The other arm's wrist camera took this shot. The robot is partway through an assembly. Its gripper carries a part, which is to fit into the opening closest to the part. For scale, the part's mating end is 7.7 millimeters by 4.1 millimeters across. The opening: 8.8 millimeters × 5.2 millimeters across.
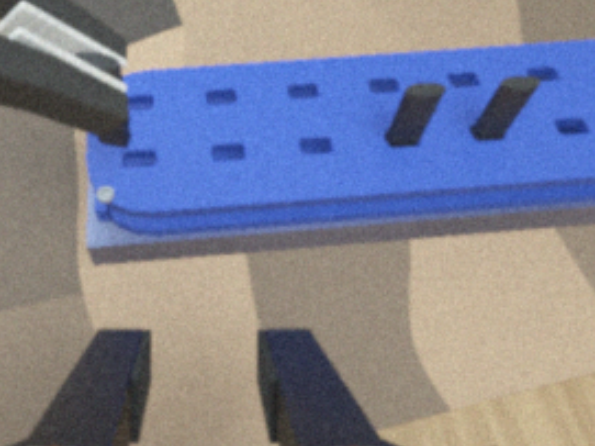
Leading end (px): [115, 139]
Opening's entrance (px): [139, 158]
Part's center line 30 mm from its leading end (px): [97, 64]
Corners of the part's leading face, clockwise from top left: [103, 129], [132, 135], [128, 149], [98, 143]
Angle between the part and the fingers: 43°
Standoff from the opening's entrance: 10.1 mm
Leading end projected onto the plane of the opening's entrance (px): [120, 161]
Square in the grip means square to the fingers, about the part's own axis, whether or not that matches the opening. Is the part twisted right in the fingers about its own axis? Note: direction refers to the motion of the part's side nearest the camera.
No
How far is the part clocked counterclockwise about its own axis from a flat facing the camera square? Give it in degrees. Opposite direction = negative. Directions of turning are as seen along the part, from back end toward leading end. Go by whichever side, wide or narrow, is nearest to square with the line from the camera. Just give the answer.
-29
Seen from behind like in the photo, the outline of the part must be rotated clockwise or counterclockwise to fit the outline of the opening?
counterclockwise
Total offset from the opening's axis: 5.1 mm
